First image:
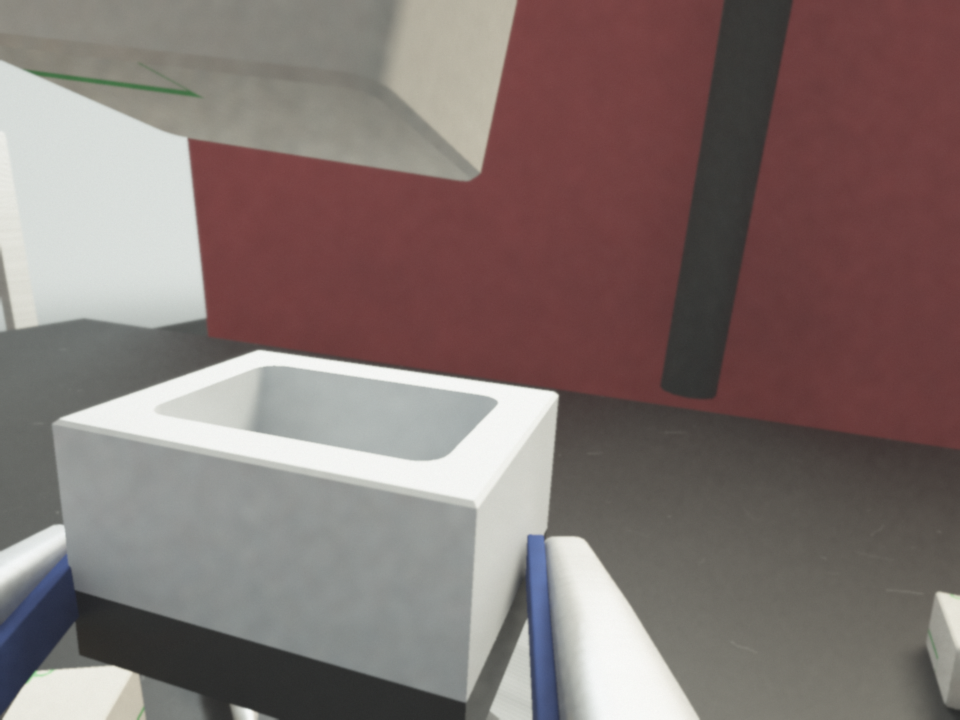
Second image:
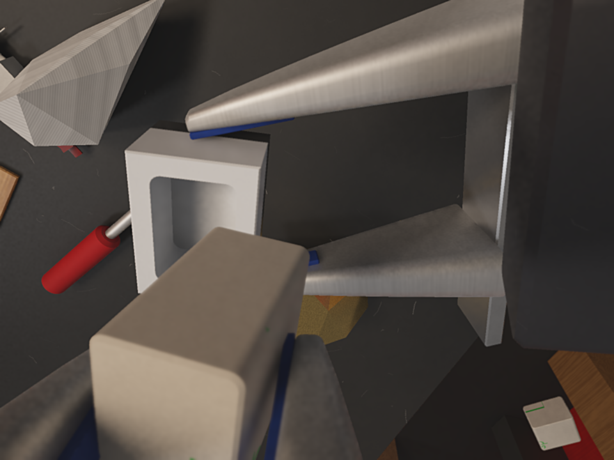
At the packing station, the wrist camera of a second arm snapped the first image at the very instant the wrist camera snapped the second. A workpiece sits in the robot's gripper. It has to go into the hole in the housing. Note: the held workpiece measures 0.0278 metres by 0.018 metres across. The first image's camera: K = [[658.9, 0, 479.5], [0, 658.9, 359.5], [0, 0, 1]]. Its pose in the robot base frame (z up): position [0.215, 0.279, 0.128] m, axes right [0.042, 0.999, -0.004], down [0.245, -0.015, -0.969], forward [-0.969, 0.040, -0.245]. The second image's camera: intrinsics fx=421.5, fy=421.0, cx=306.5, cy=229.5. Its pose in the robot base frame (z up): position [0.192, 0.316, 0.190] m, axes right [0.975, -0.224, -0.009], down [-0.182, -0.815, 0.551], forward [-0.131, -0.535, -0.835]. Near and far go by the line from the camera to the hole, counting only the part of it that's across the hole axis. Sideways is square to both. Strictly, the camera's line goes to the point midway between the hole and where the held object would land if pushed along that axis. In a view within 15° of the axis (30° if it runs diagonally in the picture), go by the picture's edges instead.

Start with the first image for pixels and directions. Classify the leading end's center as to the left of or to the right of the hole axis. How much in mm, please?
6.6 mm left

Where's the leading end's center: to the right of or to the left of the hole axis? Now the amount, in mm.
6.6 mm left

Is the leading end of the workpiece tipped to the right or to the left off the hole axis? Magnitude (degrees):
12 degrees left

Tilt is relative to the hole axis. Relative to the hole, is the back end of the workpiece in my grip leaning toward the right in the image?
Yes

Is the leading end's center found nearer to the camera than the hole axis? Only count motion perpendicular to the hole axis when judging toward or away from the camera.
Yes

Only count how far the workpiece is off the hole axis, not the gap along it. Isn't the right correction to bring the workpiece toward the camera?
No

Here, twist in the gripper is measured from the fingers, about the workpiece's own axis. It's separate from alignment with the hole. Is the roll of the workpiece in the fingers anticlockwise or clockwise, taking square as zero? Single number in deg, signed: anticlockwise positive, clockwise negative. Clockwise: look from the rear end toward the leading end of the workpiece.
-10

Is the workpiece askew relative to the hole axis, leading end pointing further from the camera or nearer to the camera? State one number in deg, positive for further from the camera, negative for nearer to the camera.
-8

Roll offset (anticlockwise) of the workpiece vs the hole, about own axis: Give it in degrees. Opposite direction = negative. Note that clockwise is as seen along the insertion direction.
-1
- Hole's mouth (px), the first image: (335, 404)
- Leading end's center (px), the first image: (242, 119)
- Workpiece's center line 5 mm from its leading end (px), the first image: (257, 40)
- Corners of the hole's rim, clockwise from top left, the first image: (139, 411), (267, 363), (504, 397), (438, 466)
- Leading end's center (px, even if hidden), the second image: (253, 302)
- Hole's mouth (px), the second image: (193, 236)
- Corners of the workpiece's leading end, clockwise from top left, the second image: (215, 226), (308, 249), (287, 369), (207, 346)
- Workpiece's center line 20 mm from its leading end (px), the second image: (206, 376)
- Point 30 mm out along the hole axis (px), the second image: (151, 324)
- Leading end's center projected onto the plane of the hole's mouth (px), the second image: (266, 233)
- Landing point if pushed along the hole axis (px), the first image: (255, 476)

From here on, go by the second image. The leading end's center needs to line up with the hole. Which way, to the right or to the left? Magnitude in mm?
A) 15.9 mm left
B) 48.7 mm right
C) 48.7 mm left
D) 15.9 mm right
A
